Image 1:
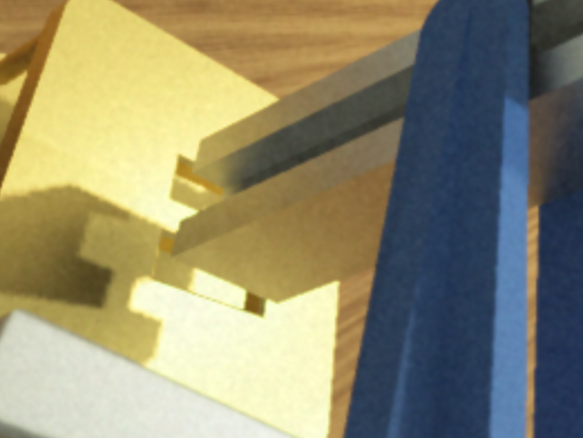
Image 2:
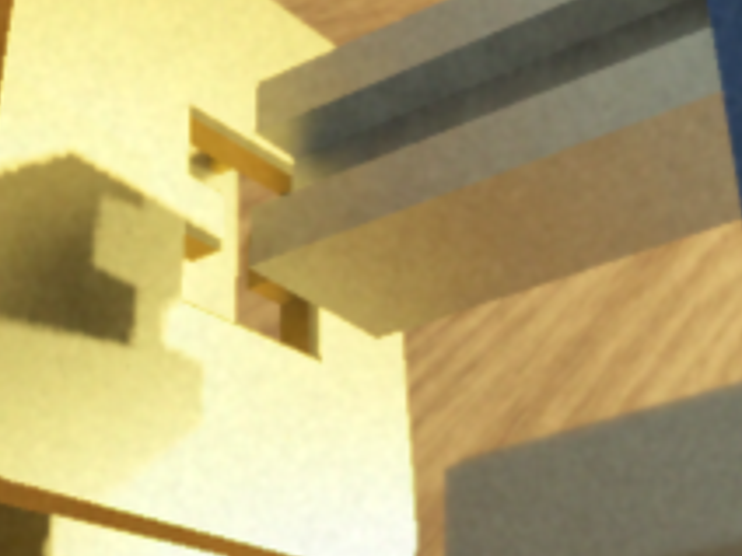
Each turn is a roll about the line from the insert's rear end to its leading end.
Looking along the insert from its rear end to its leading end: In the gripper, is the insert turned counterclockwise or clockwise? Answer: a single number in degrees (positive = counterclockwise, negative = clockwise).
+6
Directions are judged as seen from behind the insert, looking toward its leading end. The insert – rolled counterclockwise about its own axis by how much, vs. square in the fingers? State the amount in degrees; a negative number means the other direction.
+6
